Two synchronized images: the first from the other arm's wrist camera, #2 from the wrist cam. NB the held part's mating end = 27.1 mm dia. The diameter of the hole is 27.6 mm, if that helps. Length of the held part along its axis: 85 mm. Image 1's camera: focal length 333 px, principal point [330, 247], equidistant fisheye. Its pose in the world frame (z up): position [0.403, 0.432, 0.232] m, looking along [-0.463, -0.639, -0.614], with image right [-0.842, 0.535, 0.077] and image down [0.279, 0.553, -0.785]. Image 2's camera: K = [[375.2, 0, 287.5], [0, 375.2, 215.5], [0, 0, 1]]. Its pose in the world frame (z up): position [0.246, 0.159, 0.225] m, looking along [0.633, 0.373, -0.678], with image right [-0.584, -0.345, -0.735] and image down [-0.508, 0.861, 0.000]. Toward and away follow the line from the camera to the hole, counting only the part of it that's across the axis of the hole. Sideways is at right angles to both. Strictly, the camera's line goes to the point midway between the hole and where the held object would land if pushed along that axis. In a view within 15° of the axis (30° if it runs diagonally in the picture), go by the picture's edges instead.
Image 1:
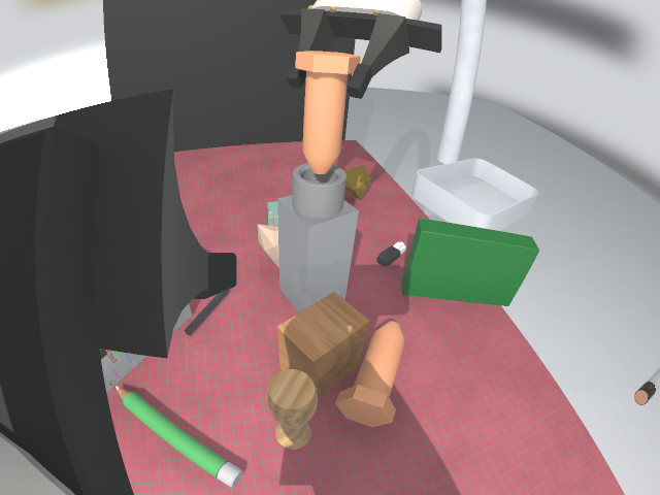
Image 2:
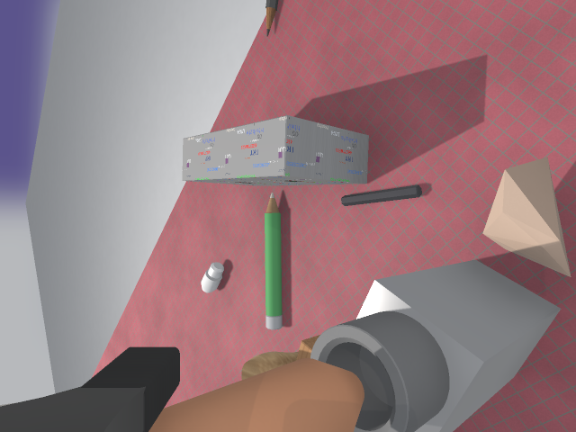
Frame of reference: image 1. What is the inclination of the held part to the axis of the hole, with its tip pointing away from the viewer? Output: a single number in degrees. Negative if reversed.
-0.6
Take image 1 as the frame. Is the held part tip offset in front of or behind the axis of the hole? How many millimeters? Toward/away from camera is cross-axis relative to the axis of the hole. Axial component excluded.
0 mm
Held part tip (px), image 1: [320, 171]
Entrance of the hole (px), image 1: [319, 173]
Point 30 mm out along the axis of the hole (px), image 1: [322, 134]
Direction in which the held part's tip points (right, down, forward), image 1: [-0.08, 0.79, 0.61]
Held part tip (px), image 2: [349, 388]
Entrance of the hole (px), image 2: [352, 387]
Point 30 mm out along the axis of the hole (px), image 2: [283, 421]
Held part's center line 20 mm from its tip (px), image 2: [306, 410]
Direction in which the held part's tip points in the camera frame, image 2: [0.73, 0.01, 0.68]
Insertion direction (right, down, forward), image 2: [0.73, 0.00, 0.68]
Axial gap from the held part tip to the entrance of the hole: 2 mm
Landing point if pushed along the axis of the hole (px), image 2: [352, 387]
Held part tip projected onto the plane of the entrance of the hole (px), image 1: [319, 173]
